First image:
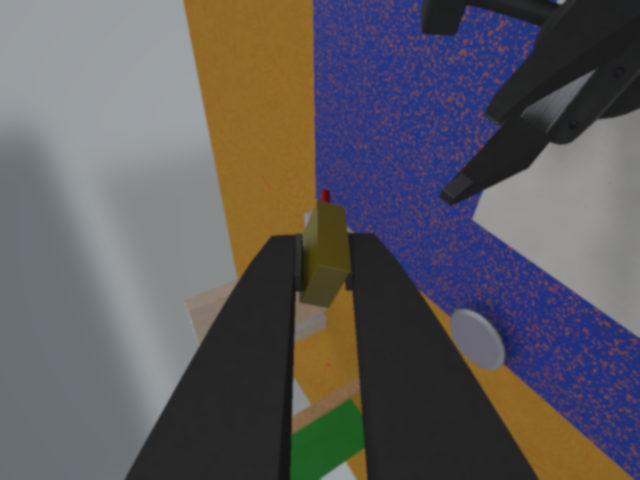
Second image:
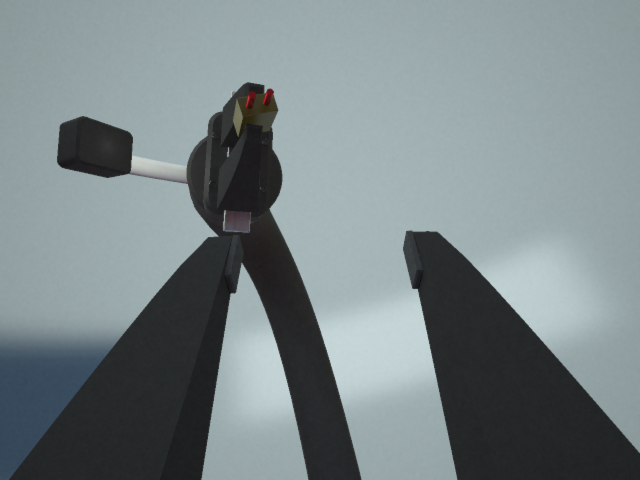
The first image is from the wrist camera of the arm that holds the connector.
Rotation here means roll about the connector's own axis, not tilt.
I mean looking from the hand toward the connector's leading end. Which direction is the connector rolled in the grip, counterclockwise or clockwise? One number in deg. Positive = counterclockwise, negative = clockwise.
-20
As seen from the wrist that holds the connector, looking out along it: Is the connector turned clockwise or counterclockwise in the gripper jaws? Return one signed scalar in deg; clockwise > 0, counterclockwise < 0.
20
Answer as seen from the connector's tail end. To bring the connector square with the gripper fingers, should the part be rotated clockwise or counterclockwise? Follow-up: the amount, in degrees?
Counterclockwise, 20 degrees
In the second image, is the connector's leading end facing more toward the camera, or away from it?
Toward
